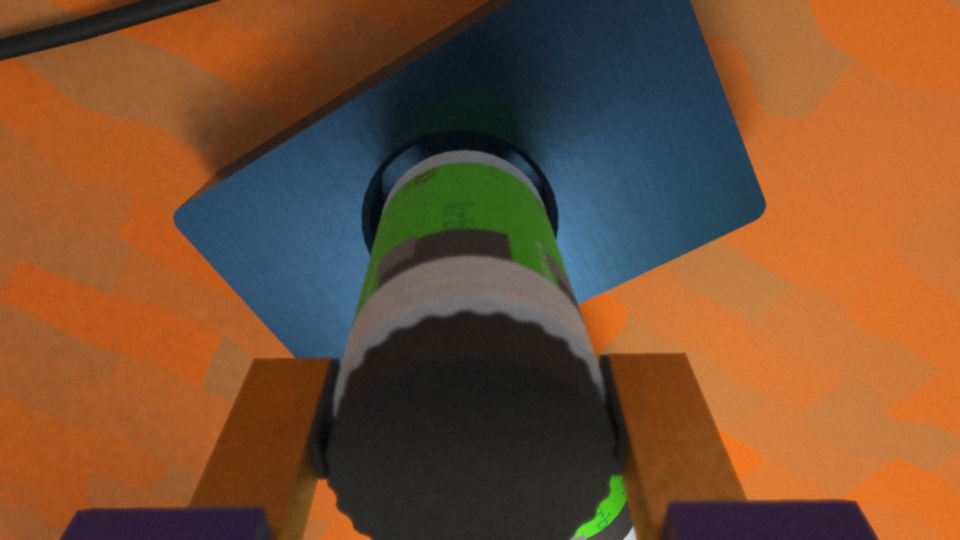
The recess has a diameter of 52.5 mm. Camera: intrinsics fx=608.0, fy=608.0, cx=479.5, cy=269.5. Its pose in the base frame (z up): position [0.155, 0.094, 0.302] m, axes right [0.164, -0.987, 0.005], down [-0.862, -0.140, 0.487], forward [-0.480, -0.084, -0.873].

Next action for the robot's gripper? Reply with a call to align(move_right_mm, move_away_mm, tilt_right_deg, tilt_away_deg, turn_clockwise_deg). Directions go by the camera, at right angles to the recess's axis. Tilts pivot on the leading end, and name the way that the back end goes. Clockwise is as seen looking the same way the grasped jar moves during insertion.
align(-1.2, 0.1, -2, 1, 0)
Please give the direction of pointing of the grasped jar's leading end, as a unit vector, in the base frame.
[-0.02, 0.03, -1.00]
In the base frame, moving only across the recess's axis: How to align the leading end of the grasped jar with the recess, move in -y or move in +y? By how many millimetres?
1.2 mm +y
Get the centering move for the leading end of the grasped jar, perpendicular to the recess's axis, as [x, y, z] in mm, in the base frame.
[-0.2, 1.2, 0.0]
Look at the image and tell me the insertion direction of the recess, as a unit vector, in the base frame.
[0.00, 0.00, -1.00]
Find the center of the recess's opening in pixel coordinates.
(460, 226)
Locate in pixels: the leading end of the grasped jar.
(464, 227)
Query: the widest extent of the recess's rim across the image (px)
183
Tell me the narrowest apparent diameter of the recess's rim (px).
166
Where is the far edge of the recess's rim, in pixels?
(456, 303)
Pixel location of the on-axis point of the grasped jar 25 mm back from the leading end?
(465, 269)
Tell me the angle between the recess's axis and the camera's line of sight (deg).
25
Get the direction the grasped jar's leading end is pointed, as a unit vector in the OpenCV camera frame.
[-0.04, -0.47, 0.88]
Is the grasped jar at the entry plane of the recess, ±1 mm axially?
Yes
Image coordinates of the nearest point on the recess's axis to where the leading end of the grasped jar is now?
(460, 228)
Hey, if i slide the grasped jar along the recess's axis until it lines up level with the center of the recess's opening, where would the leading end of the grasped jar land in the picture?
(464, 226)
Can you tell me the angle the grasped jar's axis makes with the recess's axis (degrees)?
2
